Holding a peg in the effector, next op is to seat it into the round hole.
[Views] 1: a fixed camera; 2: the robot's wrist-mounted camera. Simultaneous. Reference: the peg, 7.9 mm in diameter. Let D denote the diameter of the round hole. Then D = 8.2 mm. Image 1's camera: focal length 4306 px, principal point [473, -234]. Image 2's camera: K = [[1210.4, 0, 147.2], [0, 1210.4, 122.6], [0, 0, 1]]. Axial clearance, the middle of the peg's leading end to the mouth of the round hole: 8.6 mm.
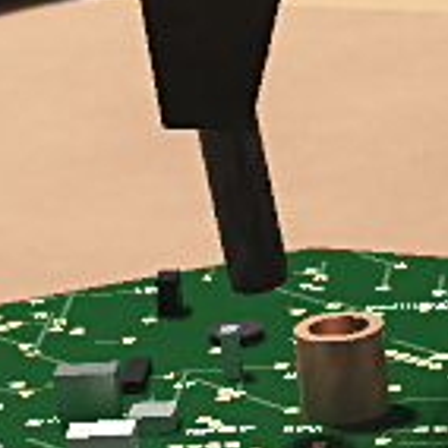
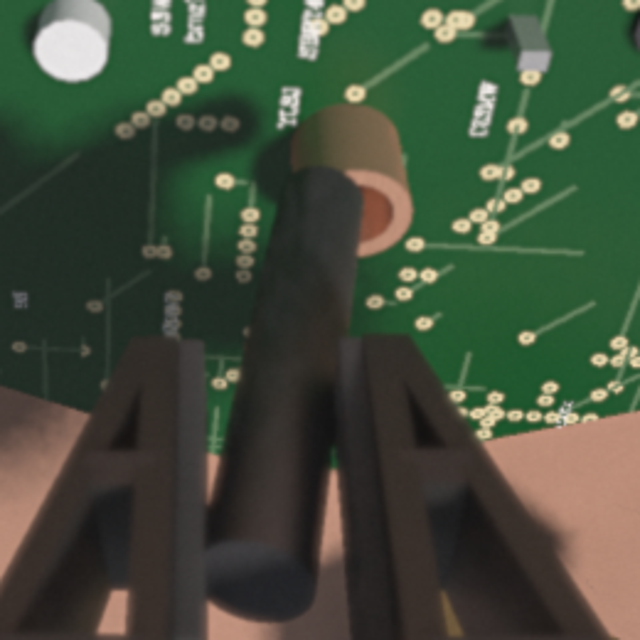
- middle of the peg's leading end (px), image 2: [321, 200]

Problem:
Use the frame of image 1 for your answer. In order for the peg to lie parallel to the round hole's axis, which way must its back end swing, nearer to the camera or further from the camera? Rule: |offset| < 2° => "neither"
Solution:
further

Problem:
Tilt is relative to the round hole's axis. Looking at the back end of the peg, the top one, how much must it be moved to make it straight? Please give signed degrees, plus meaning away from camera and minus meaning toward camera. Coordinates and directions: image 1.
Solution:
+10°
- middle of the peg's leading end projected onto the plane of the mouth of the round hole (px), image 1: [265, 342]
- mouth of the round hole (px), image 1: [338, 326]
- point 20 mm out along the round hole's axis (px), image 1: [325, 179]

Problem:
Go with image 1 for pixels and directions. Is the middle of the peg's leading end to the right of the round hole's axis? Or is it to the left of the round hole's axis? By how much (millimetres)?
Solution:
left, 9.6 mm

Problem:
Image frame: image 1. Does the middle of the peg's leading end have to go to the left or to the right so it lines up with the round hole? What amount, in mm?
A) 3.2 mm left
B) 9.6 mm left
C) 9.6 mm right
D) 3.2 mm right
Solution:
C
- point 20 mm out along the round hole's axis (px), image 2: [374, 362]
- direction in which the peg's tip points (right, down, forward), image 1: [0.16, 0.92, 0.36]
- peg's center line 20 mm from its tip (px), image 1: [231, 142]

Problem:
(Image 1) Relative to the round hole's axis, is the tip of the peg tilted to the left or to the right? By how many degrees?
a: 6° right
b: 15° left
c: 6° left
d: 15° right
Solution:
a
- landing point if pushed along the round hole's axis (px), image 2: [315, 143]

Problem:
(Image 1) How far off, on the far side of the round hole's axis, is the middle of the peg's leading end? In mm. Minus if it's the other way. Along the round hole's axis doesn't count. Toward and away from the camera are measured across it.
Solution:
-3.8

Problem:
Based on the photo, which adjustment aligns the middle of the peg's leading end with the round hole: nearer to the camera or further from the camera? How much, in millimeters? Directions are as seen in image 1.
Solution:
further, 3.8 mm
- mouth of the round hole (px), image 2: [354, 215]
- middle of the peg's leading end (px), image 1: [259, 279]
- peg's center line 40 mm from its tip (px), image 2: [259, 552]

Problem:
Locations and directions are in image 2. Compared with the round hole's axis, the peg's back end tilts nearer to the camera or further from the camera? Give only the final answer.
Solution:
nearer

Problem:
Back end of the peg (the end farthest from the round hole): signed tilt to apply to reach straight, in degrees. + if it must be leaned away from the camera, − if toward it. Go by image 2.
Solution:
6°

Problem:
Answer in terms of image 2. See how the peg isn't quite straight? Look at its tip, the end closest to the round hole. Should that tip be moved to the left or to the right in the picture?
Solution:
Left

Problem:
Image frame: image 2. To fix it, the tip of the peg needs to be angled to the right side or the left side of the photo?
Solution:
It needs to be angled to the left side.
